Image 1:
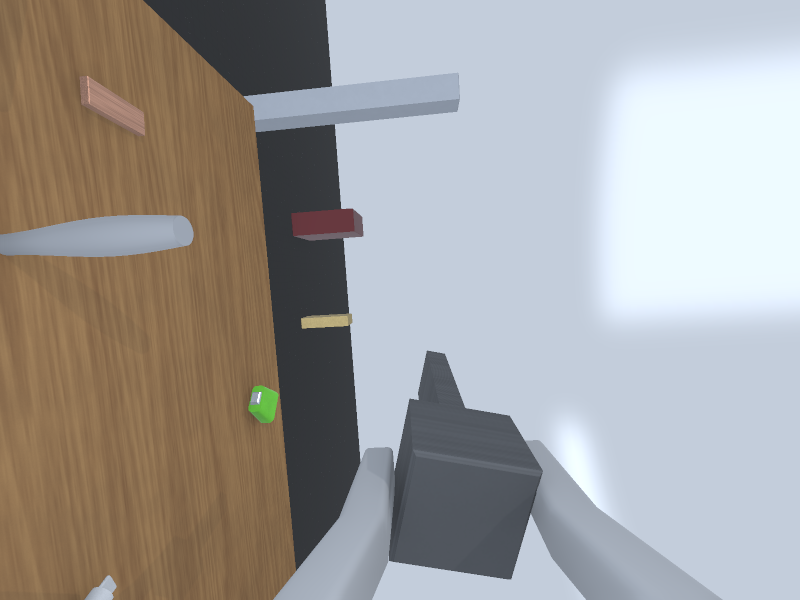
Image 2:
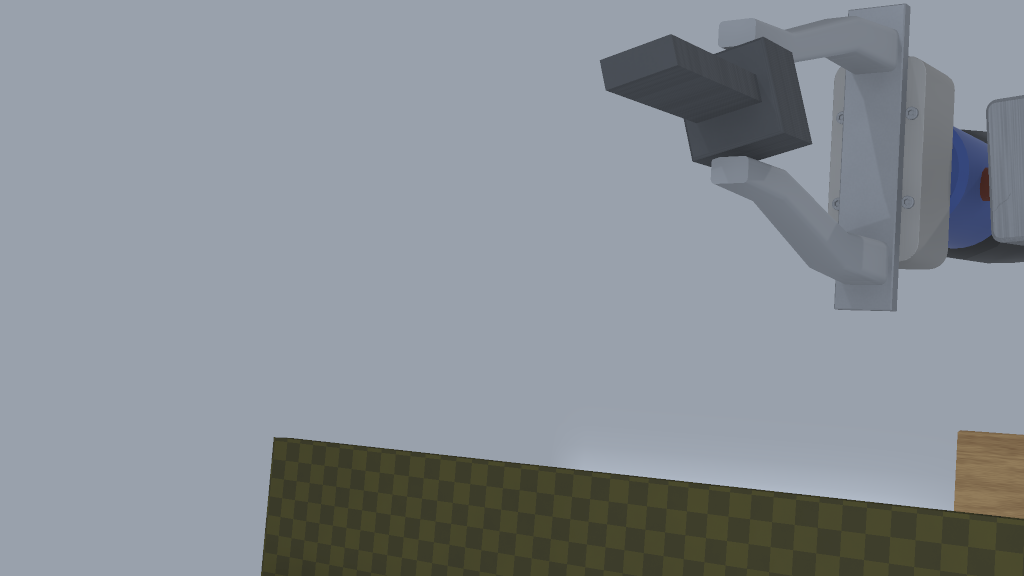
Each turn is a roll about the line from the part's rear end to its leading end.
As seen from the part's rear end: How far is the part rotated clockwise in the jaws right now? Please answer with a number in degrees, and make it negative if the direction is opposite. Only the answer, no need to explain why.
15

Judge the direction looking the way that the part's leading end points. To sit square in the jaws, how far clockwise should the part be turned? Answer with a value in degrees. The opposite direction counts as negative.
-15

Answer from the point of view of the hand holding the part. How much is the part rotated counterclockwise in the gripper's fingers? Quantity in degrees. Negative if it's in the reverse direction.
-15

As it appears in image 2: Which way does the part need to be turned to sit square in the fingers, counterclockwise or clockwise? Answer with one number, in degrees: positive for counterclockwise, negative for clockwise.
-15
